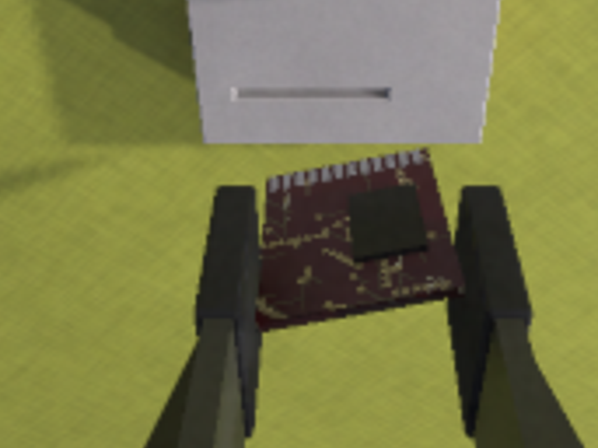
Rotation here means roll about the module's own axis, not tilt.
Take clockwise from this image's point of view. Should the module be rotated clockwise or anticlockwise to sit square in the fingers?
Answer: Clockwise
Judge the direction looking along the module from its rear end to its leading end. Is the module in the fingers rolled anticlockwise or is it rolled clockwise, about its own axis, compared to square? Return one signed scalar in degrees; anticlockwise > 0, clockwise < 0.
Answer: 11
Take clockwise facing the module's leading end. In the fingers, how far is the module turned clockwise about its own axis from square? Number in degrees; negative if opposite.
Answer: 11
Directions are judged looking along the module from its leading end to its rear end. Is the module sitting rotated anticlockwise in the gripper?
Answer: No
